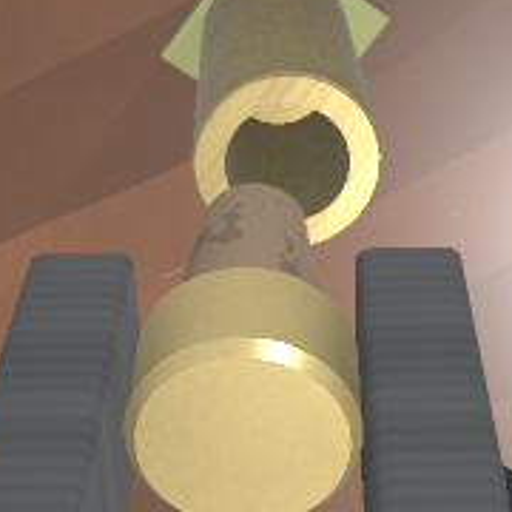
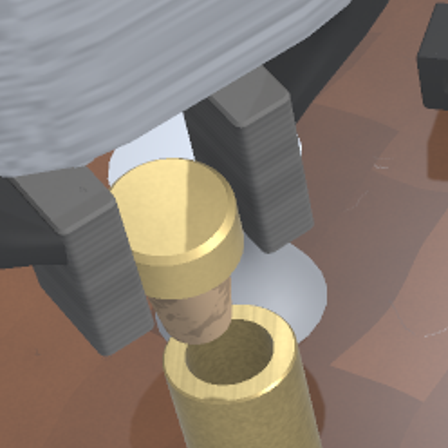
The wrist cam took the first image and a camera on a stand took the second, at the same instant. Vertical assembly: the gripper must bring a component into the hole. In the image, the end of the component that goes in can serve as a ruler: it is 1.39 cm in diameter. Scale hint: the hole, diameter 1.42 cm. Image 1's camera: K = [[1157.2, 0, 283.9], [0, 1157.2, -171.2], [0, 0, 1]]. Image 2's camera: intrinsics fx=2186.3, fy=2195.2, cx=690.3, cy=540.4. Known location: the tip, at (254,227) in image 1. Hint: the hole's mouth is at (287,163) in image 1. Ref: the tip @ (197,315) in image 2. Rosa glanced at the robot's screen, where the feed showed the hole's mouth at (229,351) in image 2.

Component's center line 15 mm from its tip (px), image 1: (248,334)
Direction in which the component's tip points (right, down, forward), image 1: [0.01, -0.32, 0.95]
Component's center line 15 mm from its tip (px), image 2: (181,257)
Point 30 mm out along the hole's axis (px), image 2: (192,215)
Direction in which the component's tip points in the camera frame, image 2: [-0.03, 0.49, 0.87]
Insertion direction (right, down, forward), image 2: [0.02, 0.61, 0.79]
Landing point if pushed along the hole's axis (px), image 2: (212,367)
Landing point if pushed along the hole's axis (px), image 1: (252,173)

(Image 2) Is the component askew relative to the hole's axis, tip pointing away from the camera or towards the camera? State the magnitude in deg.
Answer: Away, 9°

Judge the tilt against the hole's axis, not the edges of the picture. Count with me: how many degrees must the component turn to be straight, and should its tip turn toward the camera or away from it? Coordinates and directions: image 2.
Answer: 9 degrees, toward the camera.

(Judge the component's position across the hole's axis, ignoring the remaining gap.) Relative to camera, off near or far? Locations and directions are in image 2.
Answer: Near

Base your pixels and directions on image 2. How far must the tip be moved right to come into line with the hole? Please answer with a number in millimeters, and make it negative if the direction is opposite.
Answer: 3.3

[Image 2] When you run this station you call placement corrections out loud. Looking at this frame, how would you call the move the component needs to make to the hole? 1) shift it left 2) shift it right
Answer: 2
